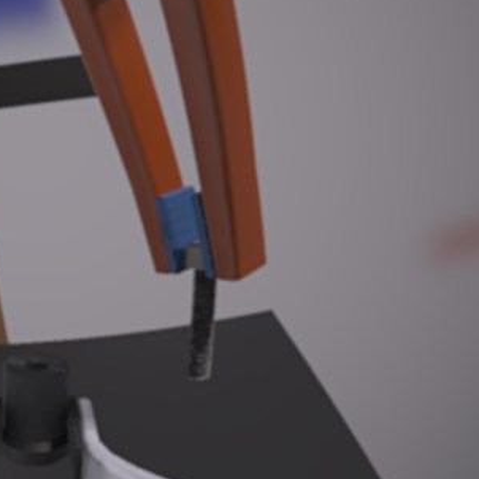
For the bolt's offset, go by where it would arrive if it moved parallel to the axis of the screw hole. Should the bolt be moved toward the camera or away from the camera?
away from the camera

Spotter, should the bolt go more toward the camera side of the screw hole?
No

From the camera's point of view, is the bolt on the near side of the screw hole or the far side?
The near side.

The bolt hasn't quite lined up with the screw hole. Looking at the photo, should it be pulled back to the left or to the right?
It should be pulled back to the left.

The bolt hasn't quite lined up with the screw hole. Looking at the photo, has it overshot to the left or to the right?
It has overshot to the right.
